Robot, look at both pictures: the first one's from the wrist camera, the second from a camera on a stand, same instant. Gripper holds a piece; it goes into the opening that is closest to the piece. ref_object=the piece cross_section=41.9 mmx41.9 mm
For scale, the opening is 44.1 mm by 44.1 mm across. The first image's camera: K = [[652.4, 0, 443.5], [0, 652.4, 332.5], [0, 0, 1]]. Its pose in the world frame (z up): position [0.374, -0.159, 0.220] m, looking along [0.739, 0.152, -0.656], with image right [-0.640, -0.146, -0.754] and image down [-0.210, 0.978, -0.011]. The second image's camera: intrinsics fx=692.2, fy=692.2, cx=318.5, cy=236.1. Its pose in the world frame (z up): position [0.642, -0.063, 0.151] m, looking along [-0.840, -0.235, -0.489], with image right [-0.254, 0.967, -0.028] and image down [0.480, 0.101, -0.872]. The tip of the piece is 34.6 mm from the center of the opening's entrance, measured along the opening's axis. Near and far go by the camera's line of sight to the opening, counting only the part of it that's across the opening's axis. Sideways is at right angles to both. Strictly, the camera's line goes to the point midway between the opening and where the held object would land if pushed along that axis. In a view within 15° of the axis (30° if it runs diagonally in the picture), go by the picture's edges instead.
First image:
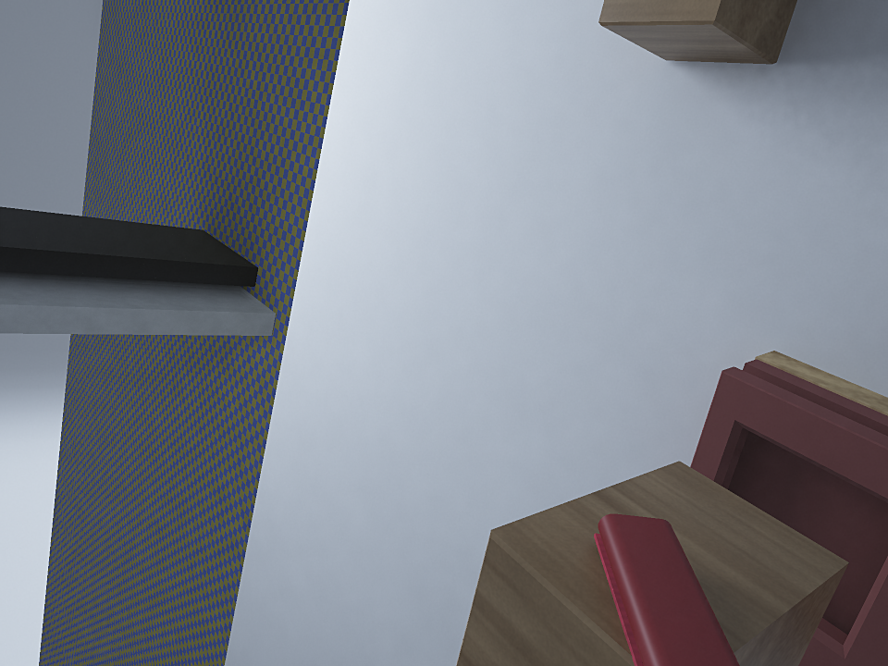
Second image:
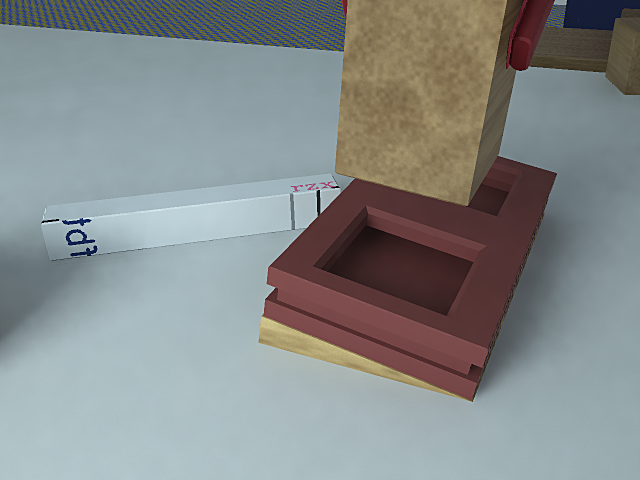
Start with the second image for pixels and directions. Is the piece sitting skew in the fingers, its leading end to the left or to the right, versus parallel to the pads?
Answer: Right

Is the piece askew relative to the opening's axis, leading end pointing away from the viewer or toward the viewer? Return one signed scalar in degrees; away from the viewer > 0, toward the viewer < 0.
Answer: -1

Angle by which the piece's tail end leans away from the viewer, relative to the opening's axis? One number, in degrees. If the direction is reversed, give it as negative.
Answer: +1

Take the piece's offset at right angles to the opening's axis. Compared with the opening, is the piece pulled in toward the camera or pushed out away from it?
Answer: Pushed out

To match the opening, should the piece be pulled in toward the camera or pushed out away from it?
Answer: Pulled in

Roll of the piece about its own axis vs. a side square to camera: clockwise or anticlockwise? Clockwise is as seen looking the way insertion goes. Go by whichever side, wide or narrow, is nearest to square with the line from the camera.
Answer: Clockwise

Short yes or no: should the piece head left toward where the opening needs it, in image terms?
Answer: No

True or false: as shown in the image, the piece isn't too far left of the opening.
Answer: False

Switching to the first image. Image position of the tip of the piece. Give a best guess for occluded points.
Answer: (728, 576)

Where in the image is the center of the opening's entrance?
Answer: (787, 534)

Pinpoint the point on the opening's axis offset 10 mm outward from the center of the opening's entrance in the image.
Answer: (770, 546)

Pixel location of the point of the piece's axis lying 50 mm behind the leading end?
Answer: (602, 655)

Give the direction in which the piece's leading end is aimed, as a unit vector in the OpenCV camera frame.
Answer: [0.77, -0.08, 0.63]

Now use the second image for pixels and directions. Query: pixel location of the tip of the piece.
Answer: (419, 164)

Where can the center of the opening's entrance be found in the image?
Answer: (404, 255)

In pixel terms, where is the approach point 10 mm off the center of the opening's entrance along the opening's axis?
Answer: (409, 231)

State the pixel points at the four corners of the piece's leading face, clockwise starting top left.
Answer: (338, 174), (383, 131), (495, 156), (465, 206)

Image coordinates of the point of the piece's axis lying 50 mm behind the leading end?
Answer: (443, 5)

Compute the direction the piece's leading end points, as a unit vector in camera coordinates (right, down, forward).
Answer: [-0.06, 0.85, 0.52]

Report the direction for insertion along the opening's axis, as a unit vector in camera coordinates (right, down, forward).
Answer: [-0.12, 0.83, 0.54]

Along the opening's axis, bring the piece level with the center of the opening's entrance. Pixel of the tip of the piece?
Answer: (400, 252)

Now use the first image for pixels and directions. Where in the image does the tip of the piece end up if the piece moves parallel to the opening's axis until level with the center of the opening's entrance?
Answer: (793, 531)
